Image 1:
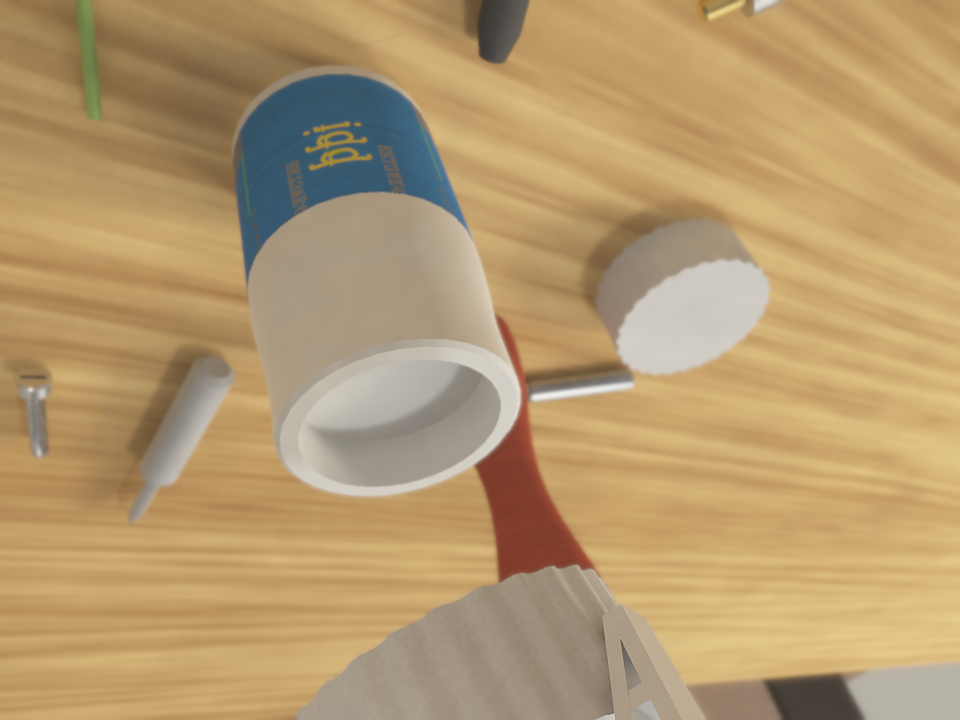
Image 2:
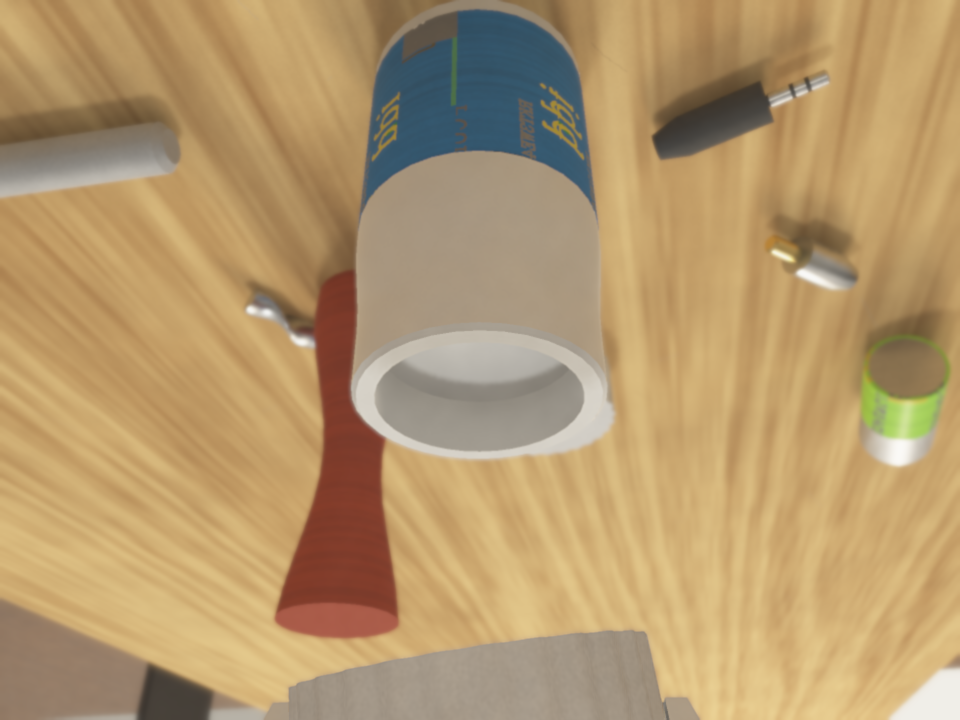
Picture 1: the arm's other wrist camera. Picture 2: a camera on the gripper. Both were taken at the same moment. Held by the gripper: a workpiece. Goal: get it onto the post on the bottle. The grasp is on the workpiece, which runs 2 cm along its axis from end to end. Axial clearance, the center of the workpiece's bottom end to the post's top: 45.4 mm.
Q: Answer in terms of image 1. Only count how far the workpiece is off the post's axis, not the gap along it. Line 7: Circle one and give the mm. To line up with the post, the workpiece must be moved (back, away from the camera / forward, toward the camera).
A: Forward, toward the camera, 0.7 mm

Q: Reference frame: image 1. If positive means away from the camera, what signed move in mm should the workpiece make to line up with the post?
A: -0.7 mm

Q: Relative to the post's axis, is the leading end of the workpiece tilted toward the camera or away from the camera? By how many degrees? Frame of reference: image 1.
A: toward, 1 deg

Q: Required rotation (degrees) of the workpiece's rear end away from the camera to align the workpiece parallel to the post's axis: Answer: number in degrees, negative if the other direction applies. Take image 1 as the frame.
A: -1

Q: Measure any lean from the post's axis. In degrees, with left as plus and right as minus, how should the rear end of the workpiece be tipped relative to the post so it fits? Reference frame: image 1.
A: +12°

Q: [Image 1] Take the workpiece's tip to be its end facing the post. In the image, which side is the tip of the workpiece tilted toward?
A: Left
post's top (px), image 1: (402, 428)
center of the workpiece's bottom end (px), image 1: (453, 672)
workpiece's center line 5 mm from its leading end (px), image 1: (468, 703)
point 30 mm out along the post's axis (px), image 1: (439, 575)
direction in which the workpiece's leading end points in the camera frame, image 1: [-0.46, -0.68, 0.57]
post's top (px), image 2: (479, 403)
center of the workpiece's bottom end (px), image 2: (470, 663)
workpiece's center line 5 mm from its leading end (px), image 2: (475, 699)
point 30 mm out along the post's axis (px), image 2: (480, 563)
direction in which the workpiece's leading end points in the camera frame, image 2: [-0.14, -0.90, 0.42]
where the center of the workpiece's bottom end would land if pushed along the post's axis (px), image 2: (470, 401)
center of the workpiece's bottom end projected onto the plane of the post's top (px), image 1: (395, 432)
